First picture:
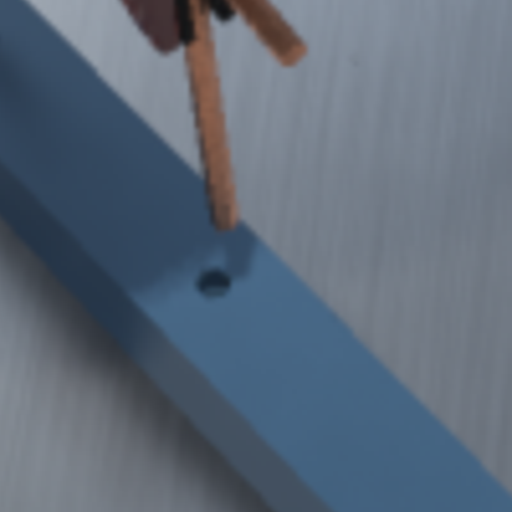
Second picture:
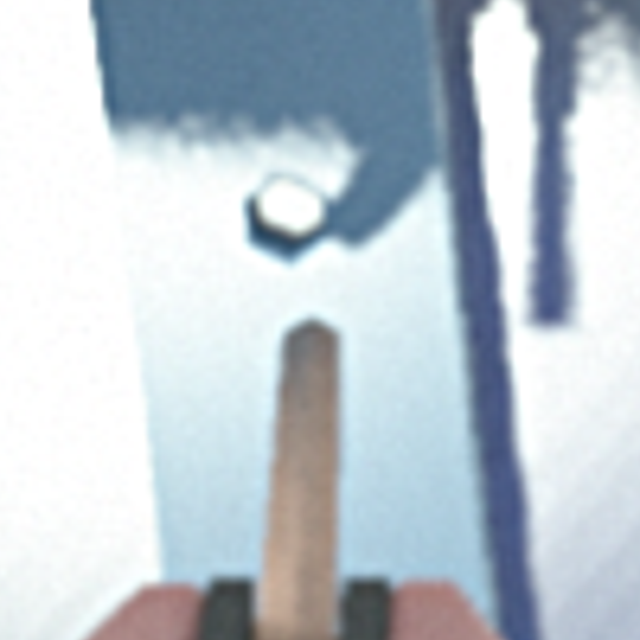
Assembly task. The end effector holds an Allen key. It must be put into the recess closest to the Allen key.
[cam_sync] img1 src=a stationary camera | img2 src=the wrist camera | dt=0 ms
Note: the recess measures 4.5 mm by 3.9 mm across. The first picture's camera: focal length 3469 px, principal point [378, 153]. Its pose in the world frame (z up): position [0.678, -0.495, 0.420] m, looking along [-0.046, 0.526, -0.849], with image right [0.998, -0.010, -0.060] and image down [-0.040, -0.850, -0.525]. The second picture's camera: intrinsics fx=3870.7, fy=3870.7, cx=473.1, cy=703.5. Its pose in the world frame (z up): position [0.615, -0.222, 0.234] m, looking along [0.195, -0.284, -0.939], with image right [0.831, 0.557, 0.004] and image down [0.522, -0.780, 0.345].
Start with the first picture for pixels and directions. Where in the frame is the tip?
[225, 221]
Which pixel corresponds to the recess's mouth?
[214, 283]
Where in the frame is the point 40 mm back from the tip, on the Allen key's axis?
[198, 46]
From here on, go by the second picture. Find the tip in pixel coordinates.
[312, 347]
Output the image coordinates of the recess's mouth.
[285, 220]
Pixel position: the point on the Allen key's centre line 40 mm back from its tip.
[299, 595]
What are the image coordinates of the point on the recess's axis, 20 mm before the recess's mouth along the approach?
[268, 309]
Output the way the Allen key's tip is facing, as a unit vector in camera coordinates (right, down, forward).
[-0.03, -0.35, 0.94]
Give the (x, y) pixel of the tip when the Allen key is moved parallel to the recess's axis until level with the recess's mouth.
[323, 266]
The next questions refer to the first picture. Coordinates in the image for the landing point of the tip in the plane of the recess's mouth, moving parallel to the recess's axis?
[237, 288]
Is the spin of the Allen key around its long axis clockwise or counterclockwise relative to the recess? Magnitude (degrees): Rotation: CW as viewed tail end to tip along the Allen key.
clockwise, 5 deg
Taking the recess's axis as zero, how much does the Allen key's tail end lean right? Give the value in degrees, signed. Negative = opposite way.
1
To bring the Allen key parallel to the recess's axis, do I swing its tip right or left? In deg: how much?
right, 1 deg
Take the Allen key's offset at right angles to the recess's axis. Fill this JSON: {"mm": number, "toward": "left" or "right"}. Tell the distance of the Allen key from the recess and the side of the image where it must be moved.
{"mm": 3, "toward": "left"}
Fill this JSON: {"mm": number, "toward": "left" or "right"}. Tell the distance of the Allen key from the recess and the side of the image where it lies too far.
{"mm": 3, "toward": "right"}
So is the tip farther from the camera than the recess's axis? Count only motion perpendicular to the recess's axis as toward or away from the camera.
no
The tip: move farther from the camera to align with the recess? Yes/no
yes
